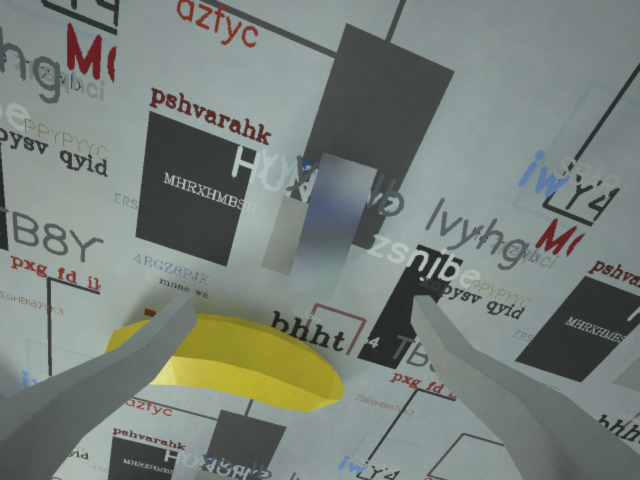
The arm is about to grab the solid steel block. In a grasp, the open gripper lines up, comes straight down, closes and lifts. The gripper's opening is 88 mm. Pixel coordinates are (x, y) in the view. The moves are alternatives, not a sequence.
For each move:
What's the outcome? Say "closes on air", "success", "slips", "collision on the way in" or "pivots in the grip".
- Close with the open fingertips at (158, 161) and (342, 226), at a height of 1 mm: collision on the way in
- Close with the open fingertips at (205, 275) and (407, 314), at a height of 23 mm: closes on air
